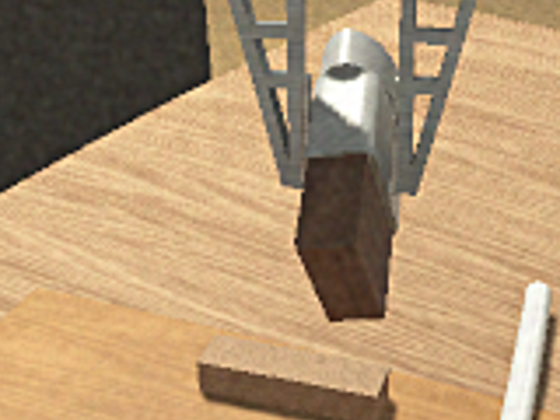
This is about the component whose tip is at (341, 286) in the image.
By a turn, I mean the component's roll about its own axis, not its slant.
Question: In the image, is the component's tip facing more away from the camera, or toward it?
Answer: Toward
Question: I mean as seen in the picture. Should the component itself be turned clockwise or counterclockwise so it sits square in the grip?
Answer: Clockwise
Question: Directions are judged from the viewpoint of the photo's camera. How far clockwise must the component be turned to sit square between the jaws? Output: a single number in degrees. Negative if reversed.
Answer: 11
